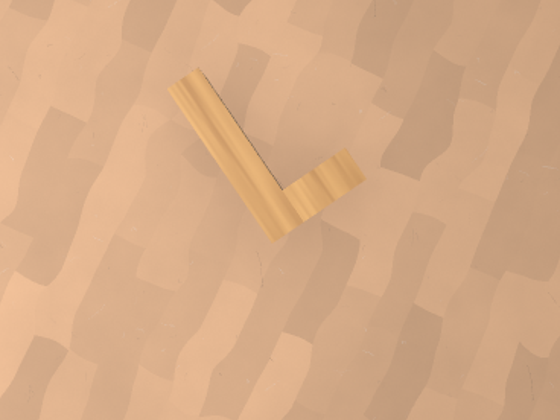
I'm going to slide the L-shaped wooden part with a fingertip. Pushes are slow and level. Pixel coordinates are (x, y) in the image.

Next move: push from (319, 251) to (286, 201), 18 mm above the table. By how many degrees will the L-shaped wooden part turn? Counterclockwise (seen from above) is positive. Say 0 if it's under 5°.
0

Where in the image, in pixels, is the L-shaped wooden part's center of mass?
(262, 165)

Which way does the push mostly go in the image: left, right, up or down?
up
